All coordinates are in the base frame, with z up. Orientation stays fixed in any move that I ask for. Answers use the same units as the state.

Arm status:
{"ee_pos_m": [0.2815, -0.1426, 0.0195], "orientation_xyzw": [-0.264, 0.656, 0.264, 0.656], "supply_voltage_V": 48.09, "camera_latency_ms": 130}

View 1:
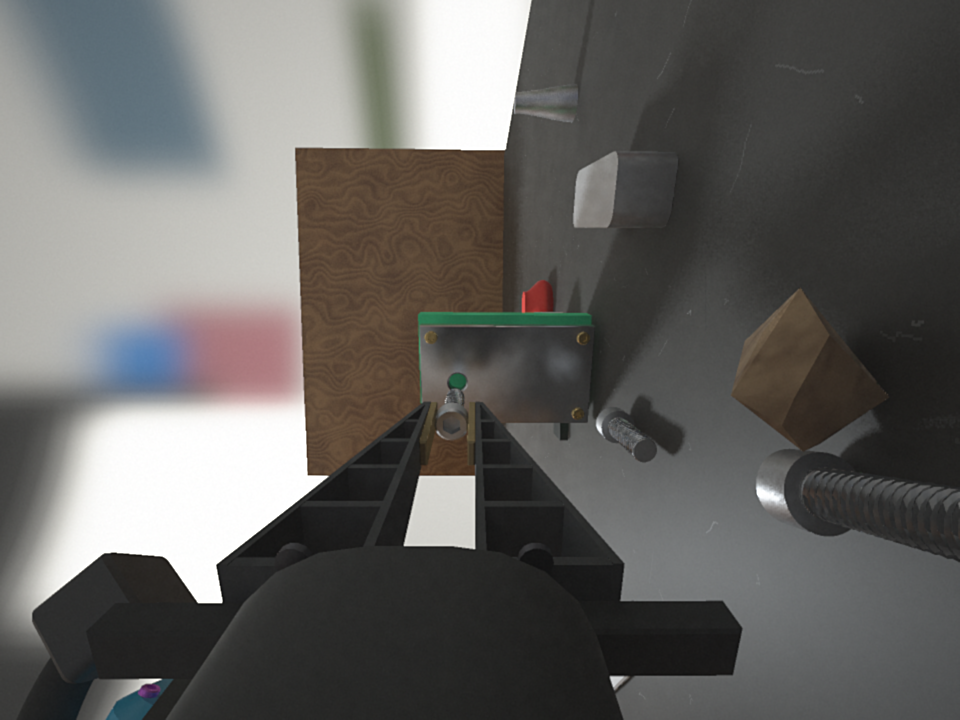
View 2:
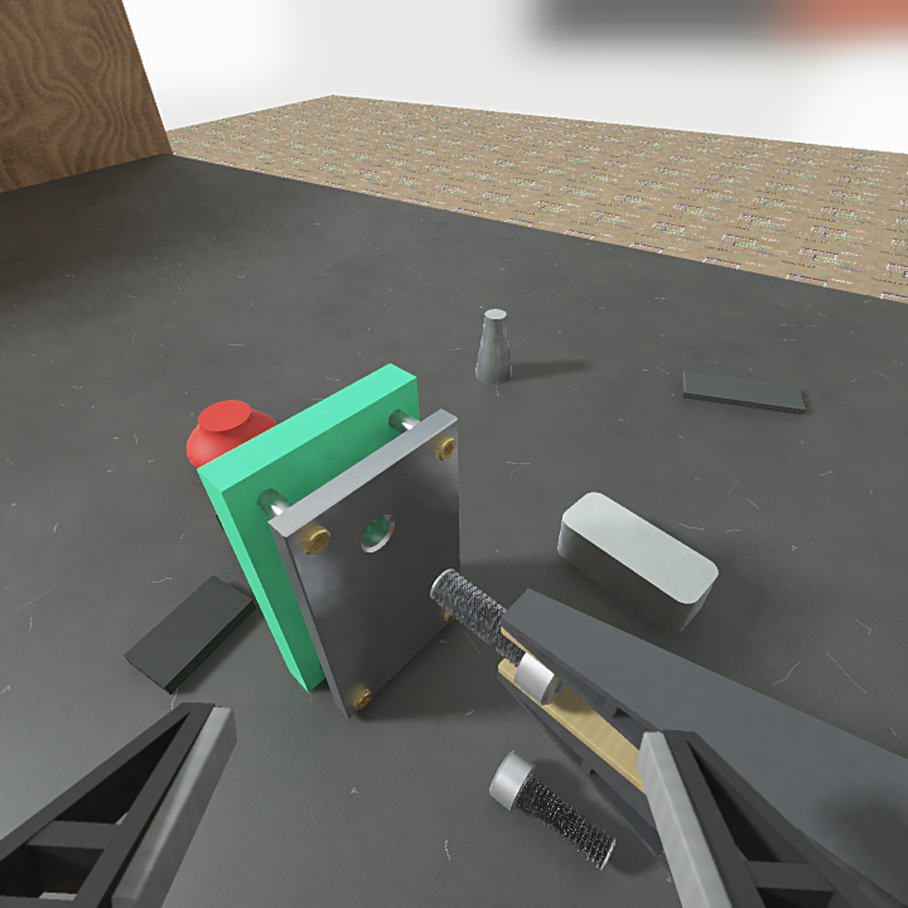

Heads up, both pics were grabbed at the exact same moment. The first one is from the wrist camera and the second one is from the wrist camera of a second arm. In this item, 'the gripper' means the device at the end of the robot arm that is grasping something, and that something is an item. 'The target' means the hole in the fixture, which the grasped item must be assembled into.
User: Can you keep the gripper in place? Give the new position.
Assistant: [0.2815, -0.1426, 0.0195]
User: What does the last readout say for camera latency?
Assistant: 130 ms
